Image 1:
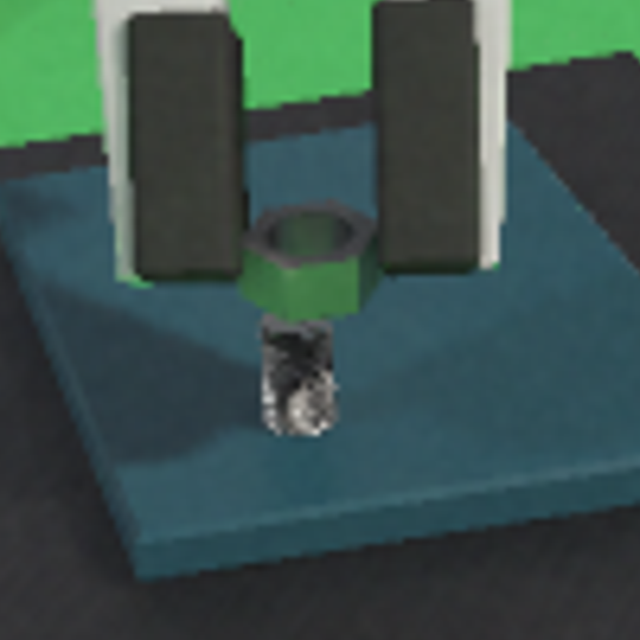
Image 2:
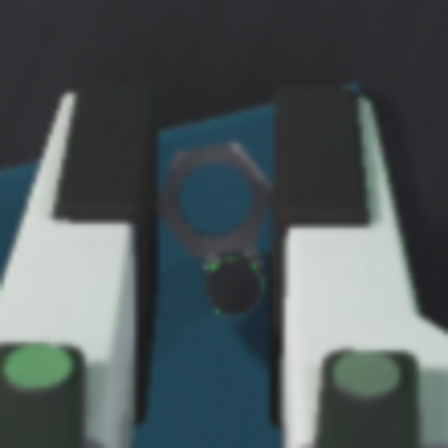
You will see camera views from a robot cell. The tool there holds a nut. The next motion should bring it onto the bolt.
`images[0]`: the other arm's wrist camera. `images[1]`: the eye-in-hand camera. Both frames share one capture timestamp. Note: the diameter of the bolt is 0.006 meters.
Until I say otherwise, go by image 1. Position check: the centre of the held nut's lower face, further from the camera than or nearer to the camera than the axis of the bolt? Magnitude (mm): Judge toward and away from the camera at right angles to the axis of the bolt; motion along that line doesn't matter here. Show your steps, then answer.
Leading end at [312, 290], bolt at [295, 318]
Gap along the axis ≈ 6.9 mm
Pushed straight on, it lands at [316, 368]
Its miss has a component of 51.8 px nearer to the camera
Scale that way ≈ 5.41 px/mm
Offset = 51.8 / 5.41 = 9.6 mm
So: Nearer, 9.6 mm
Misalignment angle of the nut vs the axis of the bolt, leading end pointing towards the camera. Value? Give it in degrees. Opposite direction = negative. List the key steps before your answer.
If it were straight, the nut would be seen about 65° from end-on
It's seen about 59° from end-on
Its back end leans 65 - 59 = 6° nearer to the camera, so its leading end points further from the camera
So: -6
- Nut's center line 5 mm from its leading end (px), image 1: [309, 234]
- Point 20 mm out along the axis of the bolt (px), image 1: [283, 89]
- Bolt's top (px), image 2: [233, 286]
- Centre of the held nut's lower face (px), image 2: [215, 198]
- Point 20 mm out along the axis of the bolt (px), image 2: [232, 330]
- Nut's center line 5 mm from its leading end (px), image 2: [214, 199]
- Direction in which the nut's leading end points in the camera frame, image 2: [-0.01, 0.17, 0.99]
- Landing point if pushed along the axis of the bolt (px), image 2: [216, 188]
